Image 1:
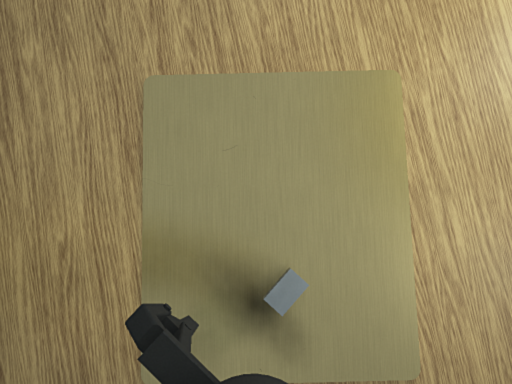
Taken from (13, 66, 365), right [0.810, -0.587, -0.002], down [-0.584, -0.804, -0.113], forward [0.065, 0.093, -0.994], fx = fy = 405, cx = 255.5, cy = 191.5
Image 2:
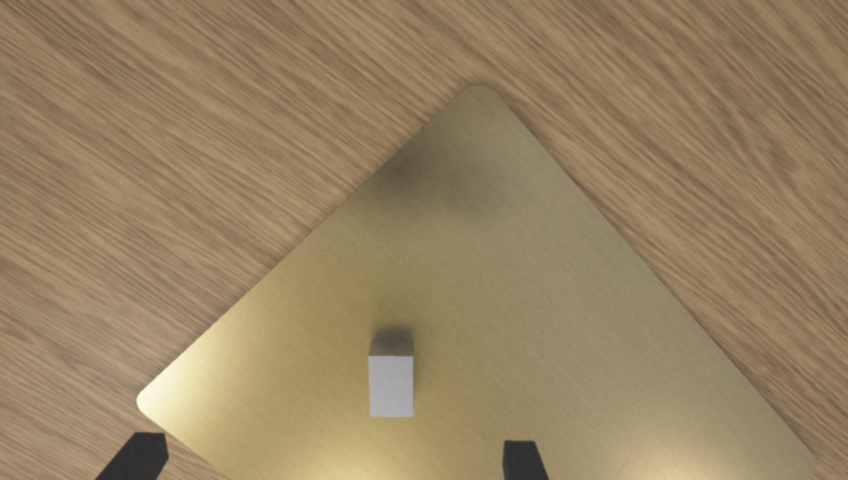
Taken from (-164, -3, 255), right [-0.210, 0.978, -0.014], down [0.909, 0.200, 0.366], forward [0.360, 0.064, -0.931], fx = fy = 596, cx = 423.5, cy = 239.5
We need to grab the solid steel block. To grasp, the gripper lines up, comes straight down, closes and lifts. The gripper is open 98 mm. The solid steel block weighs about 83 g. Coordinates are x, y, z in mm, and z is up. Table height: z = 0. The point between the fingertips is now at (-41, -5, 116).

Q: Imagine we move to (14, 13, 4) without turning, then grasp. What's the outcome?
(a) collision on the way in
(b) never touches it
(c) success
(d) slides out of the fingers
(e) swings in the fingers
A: c

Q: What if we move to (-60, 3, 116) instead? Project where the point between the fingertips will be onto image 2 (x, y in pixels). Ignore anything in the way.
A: (373, 399)
